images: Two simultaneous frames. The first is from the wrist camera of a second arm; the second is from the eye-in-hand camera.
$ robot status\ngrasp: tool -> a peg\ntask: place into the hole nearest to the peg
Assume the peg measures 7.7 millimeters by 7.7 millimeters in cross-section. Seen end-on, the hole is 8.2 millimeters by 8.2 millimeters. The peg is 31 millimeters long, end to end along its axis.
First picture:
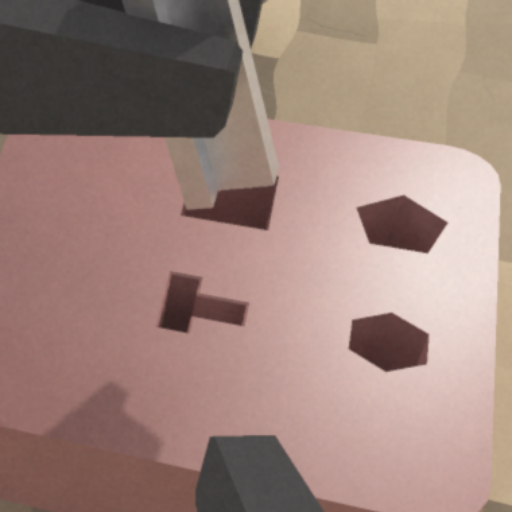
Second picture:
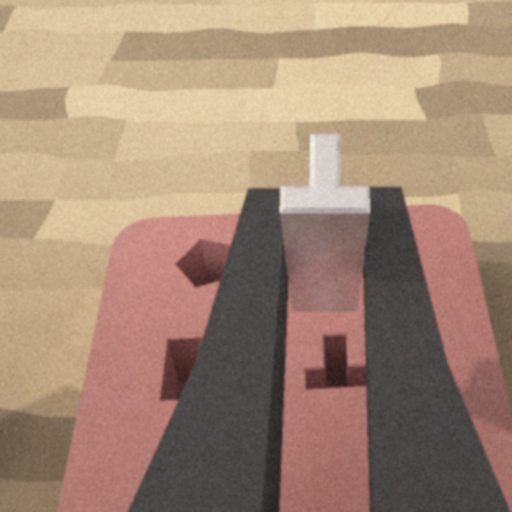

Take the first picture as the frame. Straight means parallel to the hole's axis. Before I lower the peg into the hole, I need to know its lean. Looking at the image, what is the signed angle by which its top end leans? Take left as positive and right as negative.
21°

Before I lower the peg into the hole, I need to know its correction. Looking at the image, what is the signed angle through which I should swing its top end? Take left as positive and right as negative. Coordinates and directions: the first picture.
-21°

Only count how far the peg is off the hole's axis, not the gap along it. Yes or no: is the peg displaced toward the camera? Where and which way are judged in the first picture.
No

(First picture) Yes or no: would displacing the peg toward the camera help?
Yes
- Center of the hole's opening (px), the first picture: [204, 306]
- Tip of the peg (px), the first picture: [235, 182]
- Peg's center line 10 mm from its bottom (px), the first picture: [212, 97]
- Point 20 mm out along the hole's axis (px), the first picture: [237, 156]
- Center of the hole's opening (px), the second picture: [336, 359]
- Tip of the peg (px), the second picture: [324, 281]
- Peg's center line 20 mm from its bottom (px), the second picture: [325, 218]
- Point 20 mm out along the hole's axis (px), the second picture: [333, 262]
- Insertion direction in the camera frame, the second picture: [0.02, 0.75, 0.67]
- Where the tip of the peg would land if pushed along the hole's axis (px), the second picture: [328, 358]
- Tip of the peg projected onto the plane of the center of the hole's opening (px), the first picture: [209, 300]

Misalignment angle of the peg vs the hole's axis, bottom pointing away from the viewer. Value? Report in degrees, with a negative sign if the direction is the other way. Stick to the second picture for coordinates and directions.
+21

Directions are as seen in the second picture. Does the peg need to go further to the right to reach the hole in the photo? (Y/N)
Y

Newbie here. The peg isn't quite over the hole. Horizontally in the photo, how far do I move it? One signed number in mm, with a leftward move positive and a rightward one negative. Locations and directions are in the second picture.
-1.1 mm
